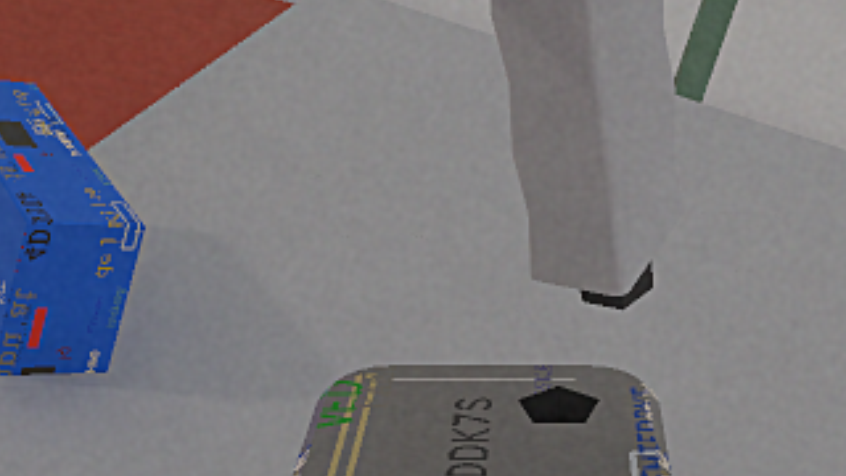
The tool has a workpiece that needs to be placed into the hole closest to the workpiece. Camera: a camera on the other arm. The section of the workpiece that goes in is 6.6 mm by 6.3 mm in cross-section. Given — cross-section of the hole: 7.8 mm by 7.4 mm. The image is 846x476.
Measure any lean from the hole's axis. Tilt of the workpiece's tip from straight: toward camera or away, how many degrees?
Away, 13°
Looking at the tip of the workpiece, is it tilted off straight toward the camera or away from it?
Away
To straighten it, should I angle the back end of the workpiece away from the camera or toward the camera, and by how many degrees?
Away from the camera, 13 degrees
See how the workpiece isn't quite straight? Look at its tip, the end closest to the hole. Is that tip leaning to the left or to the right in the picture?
Right
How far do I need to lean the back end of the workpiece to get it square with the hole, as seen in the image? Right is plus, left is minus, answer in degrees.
6°
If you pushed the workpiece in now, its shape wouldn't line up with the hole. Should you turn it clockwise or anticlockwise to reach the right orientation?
Turn it anticlockwise.
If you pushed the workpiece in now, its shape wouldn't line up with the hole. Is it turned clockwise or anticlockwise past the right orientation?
It's turned clockwise past it.
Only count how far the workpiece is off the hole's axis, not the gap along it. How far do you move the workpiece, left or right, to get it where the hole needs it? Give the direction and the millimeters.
5 mm left
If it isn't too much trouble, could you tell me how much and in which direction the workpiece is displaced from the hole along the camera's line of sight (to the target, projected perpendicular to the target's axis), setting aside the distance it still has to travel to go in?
1 mm toward the camera
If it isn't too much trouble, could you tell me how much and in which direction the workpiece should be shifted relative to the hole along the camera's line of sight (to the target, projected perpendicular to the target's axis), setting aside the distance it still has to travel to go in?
1 mm away from the camera
